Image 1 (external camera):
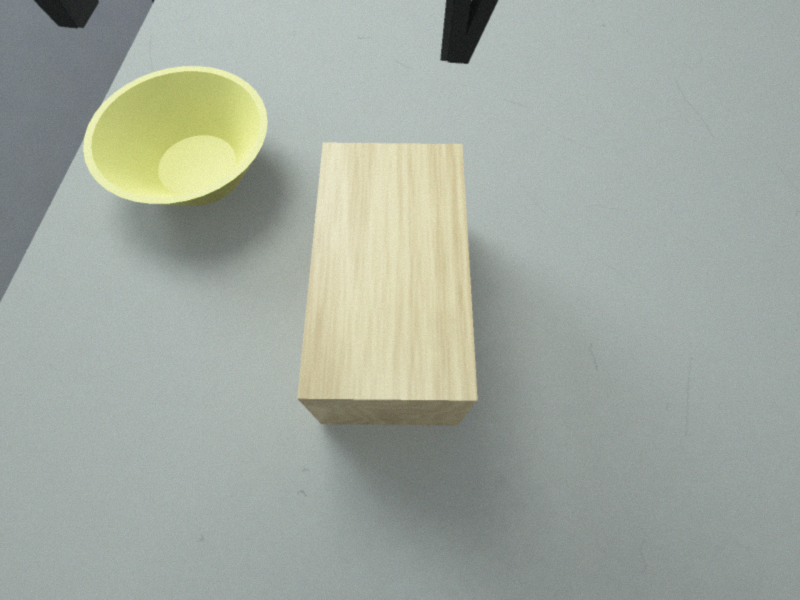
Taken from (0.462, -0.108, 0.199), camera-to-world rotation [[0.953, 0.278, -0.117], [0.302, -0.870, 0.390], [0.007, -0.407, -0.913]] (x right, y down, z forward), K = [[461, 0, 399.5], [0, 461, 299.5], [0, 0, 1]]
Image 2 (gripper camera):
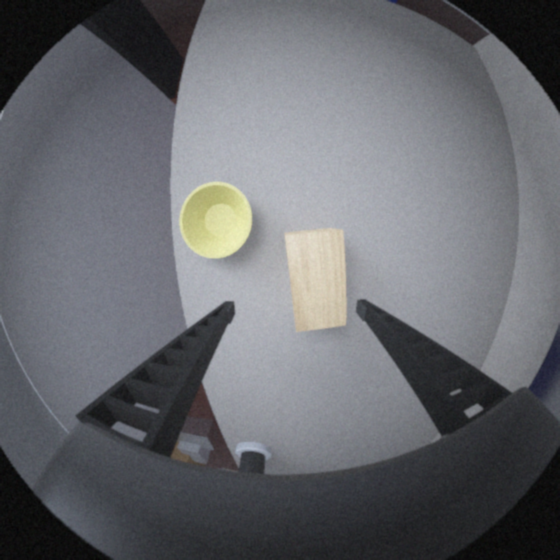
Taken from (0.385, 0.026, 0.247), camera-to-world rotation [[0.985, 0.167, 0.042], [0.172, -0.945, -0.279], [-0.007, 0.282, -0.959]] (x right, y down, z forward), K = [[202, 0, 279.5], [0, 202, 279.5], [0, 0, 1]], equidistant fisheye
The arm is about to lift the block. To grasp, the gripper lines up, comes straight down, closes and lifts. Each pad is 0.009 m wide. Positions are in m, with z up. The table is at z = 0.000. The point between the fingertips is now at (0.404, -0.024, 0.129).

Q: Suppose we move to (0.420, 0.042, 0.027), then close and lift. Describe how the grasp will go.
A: The fingers miss it, and close on air.

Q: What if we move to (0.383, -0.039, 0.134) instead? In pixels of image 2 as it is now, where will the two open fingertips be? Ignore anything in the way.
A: (202, 323) and (323, 324)

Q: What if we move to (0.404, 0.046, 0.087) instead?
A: (258, 202) and (357, 204)

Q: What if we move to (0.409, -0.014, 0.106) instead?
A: (250, 283) and (355, 282)

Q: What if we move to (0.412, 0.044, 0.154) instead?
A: (258, 196) and (414, 206)

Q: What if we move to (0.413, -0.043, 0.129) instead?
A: (246, 334) and (359, 331)

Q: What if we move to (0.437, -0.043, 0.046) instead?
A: (280, 296) and (352, 295)

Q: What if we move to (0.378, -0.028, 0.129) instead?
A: (198, 305) and (318, 305)

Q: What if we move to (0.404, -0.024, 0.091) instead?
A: (244, 288) and (341, 287)
